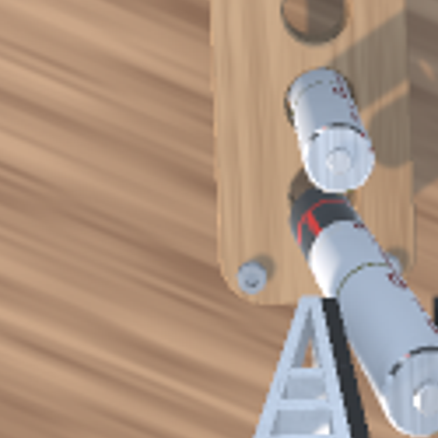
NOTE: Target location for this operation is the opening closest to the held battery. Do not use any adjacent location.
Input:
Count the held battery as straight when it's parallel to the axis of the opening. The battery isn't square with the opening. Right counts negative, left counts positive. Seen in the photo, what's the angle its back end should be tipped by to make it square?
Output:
10°
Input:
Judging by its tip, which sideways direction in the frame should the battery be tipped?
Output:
Right
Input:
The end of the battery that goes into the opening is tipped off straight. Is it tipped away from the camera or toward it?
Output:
toward
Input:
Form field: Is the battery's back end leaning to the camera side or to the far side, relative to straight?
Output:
The back end leans 3° to the far side.
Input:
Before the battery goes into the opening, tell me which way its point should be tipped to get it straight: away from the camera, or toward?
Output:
Away
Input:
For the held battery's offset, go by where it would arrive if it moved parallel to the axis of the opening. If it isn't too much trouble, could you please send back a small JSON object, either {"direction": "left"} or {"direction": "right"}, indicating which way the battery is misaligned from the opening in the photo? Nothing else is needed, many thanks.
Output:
{"direction": "left"}
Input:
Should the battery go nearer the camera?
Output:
No
